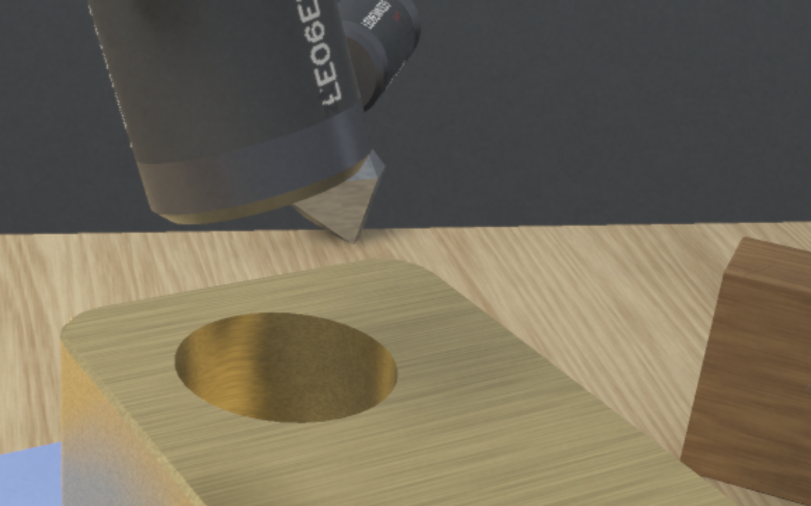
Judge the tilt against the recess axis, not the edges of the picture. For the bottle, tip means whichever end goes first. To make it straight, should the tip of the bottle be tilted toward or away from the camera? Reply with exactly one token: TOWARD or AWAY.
AWAY
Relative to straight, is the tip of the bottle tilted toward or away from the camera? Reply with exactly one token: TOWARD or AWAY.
TOWARD
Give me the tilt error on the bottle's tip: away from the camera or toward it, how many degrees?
Toward the camera, 11°
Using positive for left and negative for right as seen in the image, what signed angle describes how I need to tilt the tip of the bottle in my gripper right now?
19°
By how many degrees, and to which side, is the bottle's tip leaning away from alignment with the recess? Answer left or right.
19 degrees, right
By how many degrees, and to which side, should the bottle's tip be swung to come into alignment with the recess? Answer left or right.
19 degrees, left
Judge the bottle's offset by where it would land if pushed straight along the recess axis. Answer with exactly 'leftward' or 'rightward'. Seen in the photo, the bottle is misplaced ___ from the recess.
leftward
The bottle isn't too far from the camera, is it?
No, it isn't.
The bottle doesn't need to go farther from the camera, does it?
Yes, it does.
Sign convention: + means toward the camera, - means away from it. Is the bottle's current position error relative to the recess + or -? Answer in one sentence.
The error is +.
